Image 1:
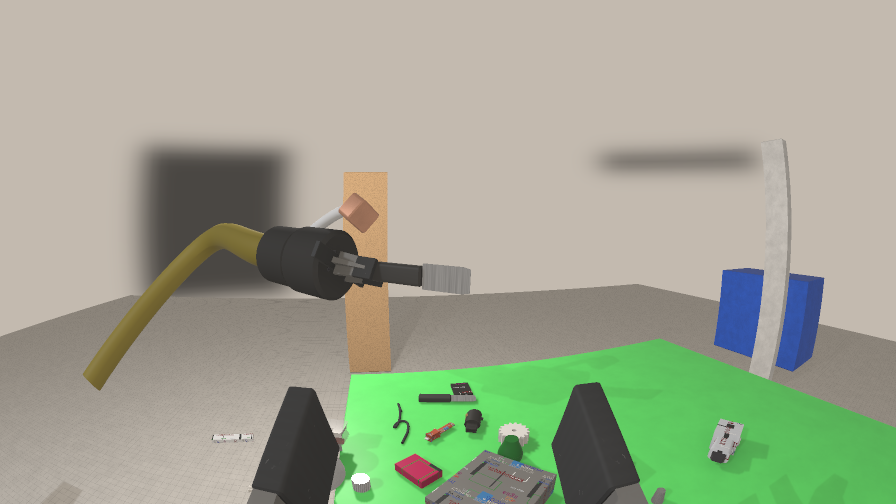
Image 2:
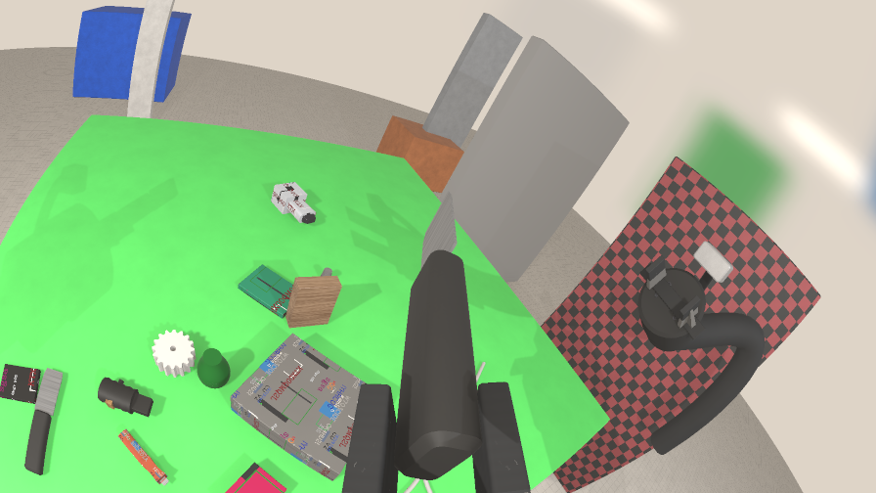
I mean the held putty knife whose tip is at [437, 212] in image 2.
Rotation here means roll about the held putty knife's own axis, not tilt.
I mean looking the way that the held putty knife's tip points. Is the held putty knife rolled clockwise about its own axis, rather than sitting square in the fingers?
Yes
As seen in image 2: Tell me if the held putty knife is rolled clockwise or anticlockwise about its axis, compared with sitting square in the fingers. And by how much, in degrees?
27° clockwise
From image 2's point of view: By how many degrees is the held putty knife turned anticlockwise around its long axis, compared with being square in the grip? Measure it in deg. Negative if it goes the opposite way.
-27
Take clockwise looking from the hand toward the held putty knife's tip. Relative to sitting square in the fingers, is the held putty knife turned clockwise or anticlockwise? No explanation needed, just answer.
Clockwise
